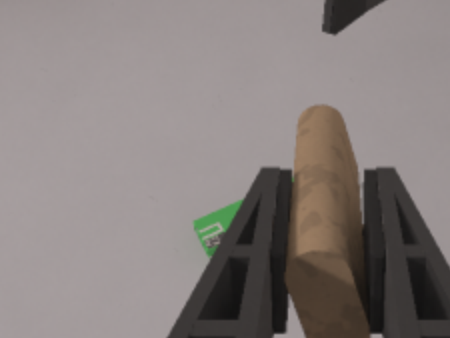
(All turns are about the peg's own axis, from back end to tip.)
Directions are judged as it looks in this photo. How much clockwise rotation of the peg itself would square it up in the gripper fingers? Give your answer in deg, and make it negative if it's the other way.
15
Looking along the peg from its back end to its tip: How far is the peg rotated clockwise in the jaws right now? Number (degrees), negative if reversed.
-15
